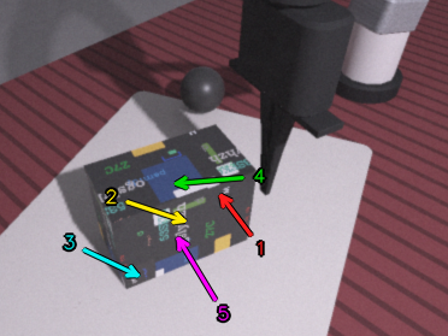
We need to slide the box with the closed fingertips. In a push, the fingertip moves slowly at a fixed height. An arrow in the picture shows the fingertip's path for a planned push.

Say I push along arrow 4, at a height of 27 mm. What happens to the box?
It slides, and turns counterclockwise by about 25° (seen from above).
